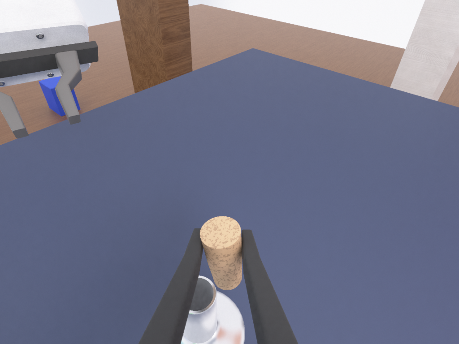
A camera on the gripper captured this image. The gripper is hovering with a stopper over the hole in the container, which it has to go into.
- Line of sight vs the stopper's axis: 31.9°
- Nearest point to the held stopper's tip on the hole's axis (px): [196, 290]
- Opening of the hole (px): [196, 293]
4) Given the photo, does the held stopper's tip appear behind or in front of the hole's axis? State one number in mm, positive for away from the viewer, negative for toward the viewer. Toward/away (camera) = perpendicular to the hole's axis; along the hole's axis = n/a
7.7
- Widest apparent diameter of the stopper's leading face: 28 px
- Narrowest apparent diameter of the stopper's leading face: 25 px
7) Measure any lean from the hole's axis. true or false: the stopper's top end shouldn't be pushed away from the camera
true
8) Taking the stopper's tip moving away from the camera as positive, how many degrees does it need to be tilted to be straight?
2.0°
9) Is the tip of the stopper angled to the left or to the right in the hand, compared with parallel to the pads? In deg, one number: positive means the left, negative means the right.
-7.0
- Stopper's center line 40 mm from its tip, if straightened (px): [229, 239]
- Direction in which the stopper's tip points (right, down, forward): [0.09, 0.78, 0.62]
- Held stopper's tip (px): [227, 276]
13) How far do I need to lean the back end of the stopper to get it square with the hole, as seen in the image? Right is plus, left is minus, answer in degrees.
6.3°
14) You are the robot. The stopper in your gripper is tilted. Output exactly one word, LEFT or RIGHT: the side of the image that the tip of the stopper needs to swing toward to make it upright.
LEFT
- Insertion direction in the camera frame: [-0.02, 0.76, 0.65]
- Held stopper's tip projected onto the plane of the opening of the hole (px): [227, 280]
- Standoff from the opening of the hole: 4.5 mm
